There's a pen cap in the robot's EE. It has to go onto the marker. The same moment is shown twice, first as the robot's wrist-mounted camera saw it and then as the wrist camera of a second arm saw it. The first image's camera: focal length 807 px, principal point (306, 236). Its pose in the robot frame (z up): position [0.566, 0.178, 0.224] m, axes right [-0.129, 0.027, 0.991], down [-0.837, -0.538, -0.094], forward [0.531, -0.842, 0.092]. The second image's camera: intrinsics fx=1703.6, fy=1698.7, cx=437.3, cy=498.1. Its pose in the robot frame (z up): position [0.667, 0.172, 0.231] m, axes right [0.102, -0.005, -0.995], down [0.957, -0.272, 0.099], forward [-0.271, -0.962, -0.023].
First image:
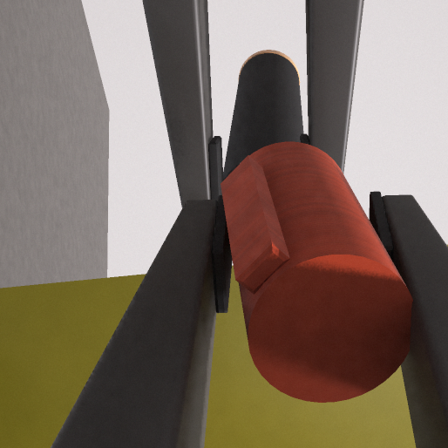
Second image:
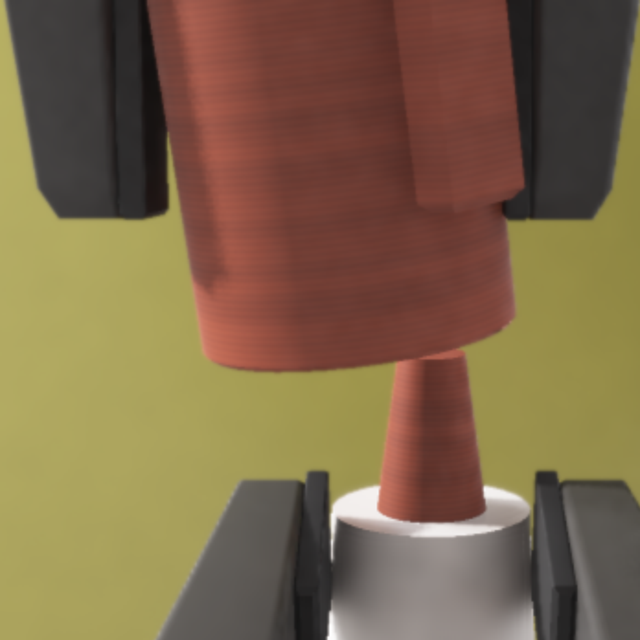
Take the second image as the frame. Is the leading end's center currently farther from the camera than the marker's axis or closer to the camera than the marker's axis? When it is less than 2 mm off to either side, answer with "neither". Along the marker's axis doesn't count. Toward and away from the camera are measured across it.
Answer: Closer

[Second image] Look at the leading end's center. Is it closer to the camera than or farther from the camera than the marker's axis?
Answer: Closer

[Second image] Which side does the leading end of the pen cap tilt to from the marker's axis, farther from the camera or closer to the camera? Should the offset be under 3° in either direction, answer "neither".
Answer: neither

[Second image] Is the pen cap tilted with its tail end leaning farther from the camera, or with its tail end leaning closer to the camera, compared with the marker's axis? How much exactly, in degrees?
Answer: 1° closer

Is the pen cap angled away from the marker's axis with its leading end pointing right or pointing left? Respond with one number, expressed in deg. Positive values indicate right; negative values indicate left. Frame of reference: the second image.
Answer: +7
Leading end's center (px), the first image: (287, 199)
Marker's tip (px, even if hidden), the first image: (261, 266)
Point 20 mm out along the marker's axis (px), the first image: (258, 338)
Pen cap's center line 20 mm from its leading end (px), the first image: (308, 261)
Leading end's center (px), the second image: (360, 334)
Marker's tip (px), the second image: (431, 352)
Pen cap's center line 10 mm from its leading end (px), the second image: (336, 153)
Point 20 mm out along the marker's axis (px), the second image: (432, 24)
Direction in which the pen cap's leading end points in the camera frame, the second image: [0.12, 0.95, 0.29]
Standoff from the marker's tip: 3.4 mm
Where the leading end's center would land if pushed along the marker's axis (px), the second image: (361, 394)
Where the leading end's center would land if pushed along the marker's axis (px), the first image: (287, 190)

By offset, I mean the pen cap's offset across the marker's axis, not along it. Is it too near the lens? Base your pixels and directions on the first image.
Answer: Yes

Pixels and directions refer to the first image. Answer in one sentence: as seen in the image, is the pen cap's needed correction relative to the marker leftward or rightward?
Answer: Its needed correction is leftward.

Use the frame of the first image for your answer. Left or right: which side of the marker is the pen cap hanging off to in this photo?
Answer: right
